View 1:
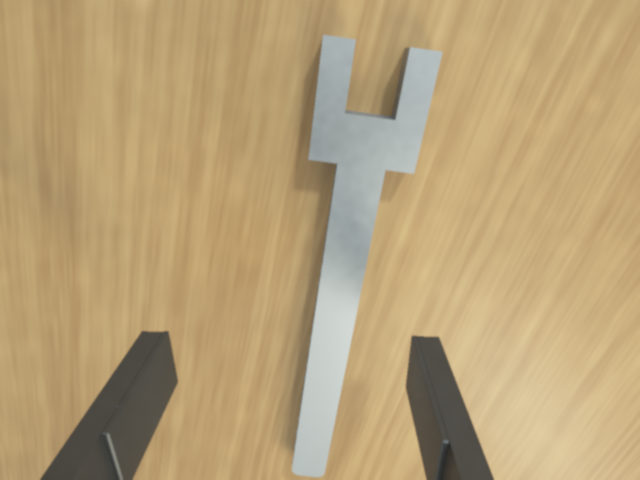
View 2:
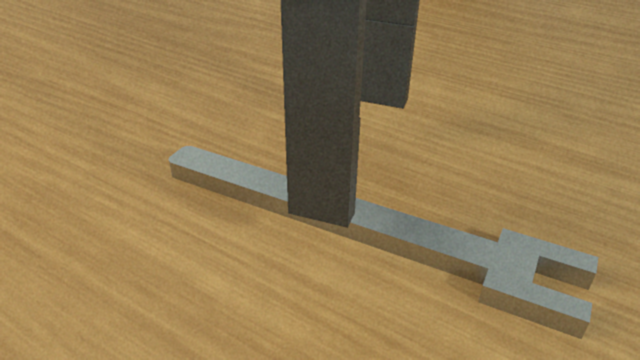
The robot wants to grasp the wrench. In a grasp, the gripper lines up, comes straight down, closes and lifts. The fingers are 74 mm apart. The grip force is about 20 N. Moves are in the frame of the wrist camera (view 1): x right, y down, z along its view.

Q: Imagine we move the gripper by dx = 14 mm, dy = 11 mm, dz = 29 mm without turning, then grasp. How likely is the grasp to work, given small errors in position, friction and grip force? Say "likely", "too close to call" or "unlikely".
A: likely
